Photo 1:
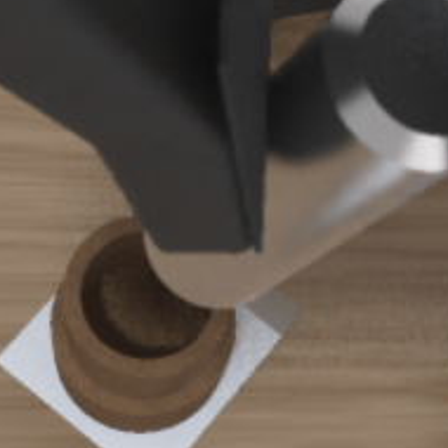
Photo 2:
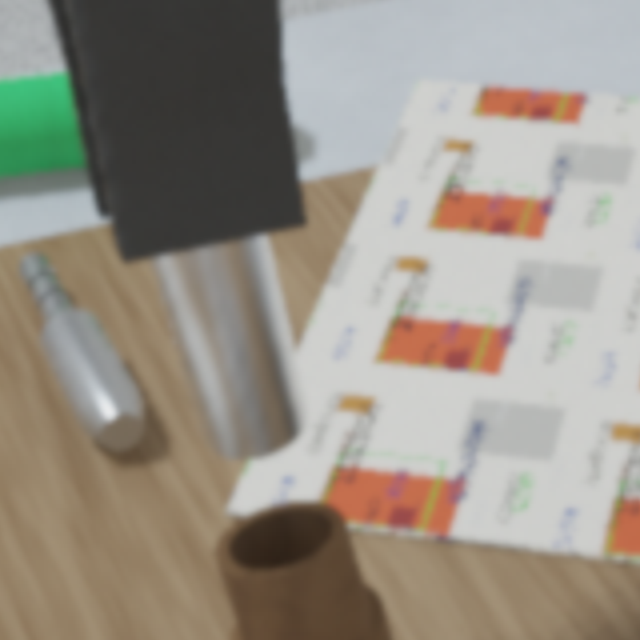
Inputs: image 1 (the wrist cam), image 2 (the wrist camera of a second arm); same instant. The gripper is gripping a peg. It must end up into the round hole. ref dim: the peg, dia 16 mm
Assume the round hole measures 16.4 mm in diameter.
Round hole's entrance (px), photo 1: [147, 294]
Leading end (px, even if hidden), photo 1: [209, 241]
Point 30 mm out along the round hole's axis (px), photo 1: [155, 225]
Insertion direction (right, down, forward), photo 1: [-0.15, 0.26, 0.95]
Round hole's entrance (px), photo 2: [280, 538]
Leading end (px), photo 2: [257, 430]
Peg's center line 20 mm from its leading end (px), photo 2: [229, 327]
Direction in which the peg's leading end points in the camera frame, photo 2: [0.17, 0.66, 0.73]
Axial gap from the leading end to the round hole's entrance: 22 mm
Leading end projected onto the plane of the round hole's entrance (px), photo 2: [294, 555]
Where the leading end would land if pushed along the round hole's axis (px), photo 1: [197, 290]
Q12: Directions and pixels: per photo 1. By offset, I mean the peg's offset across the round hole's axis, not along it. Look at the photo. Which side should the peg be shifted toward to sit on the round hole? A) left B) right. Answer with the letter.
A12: A
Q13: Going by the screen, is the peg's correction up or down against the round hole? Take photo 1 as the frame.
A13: The correction is down on the screen.
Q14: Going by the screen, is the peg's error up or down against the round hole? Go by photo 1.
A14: The error is up on the screen.
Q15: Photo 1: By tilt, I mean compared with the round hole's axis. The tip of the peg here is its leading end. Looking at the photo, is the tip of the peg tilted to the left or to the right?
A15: To the left.
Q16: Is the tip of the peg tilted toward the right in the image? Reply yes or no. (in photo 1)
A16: no
